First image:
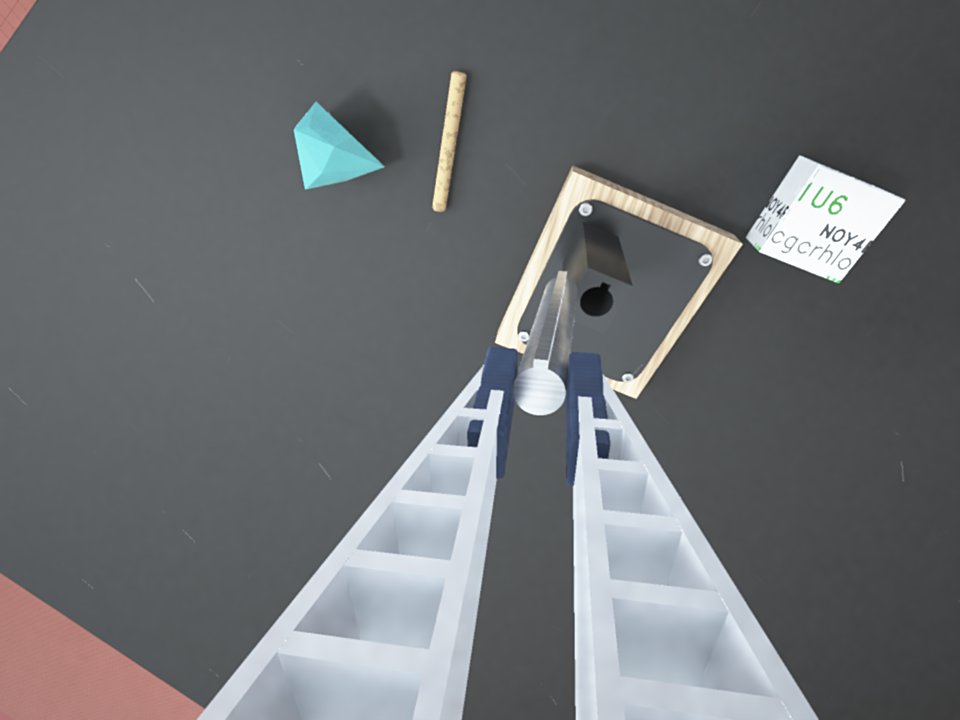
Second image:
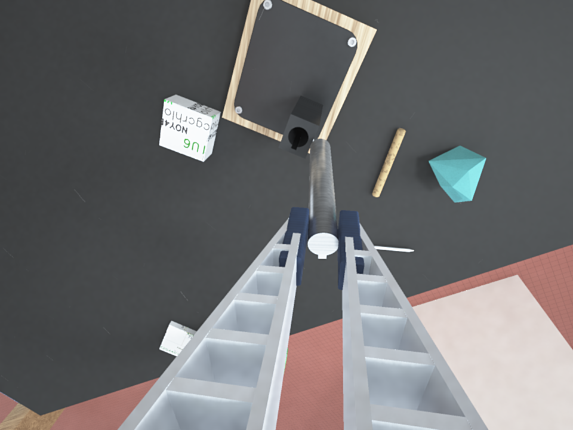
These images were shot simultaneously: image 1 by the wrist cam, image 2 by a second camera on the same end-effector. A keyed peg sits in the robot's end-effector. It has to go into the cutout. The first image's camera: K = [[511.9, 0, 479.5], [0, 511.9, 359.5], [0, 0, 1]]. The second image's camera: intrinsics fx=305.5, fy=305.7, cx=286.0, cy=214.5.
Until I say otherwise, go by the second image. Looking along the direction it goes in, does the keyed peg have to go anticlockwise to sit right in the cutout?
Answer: No
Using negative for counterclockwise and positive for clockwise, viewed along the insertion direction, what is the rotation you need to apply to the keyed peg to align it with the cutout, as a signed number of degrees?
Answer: +21°
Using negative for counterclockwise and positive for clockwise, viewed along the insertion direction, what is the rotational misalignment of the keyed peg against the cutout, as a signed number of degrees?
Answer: -21°
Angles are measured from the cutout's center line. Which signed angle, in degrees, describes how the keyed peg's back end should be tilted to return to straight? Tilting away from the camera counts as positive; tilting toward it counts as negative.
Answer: -7°
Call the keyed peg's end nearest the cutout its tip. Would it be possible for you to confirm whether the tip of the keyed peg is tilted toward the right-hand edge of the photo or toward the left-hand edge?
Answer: It is tilted toward the left-hand edge.
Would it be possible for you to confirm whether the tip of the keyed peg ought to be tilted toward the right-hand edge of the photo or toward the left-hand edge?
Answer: It ought to be tilted toward the right-hand edge.
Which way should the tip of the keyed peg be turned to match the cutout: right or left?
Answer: Right
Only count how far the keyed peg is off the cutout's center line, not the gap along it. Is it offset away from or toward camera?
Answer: Away
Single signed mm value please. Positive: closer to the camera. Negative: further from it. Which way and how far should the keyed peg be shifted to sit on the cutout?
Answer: 2.1
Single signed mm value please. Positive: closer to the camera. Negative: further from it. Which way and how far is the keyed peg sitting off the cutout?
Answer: -2.1
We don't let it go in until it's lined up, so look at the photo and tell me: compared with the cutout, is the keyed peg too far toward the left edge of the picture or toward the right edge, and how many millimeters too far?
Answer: Toward the right edge, 14.2 mm
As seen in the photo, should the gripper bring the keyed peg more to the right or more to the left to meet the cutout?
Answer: It should bring it more to the left.
